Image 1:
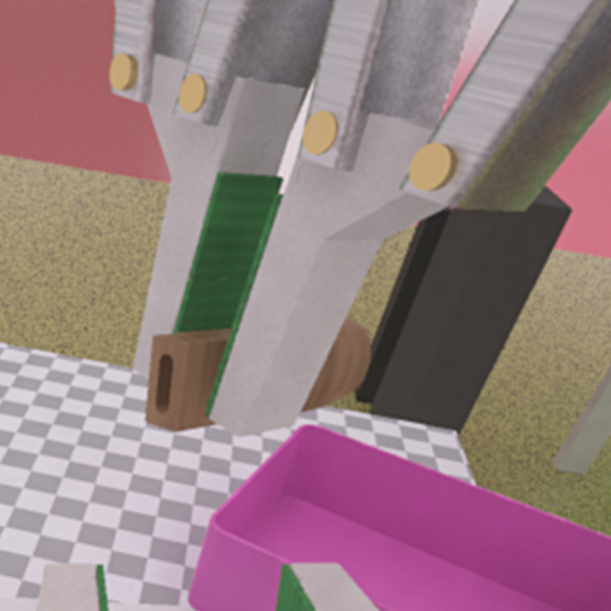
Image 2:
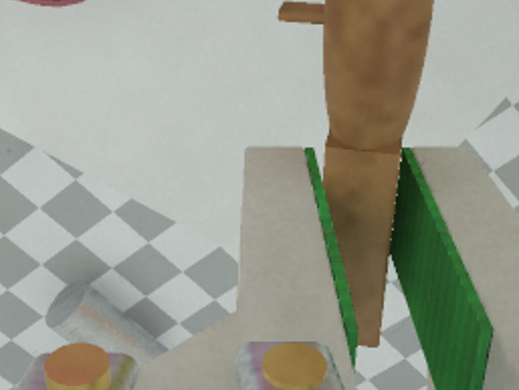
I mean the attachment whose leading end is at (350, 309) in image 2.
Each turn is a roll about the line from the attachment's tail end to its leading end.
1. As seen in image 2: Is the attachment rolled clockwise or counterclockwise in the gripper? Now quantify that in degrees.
clockwise, 13.8°
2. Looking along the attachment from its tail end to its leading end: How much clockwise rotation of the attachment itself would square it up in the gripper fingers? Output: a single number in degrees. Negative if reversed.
-13.8
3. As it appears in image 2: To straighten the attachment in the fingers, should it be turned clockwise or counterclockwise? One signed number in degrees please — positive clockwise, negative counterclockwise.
-13.8
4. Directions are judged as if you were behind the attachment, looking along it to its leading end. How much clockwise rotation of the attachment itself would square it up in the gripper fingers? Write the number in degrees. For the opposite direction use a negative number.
-13.8
